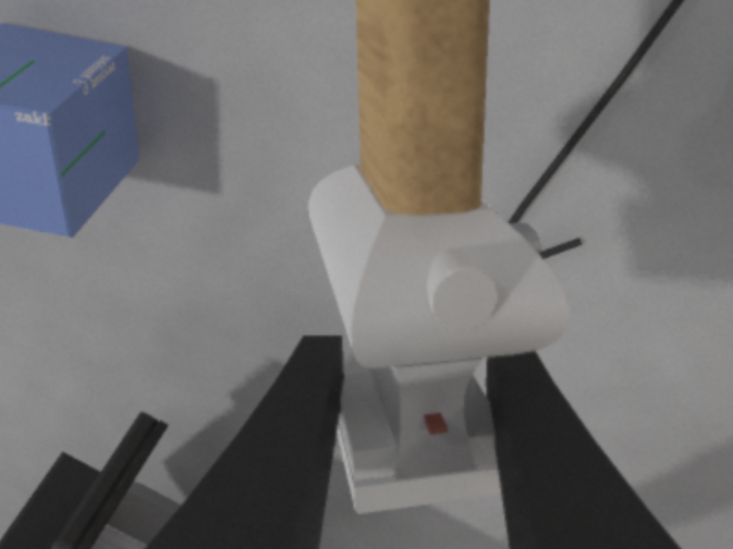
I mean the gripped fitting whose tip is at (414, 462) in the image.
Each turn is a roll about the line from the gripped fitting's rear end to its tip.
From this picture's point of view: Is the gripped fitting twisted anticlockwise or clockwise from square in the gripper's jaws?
Anticlockwise
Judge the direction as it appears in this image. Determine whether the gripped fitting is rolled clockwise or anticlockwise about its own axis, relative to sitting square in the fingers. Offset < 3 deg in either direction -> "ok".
Anticlockwise
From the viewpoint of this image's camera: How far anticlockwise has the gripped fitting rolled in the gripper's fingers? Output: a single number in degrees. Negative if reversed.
12
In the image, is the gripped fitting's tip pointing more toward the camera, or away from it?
Away
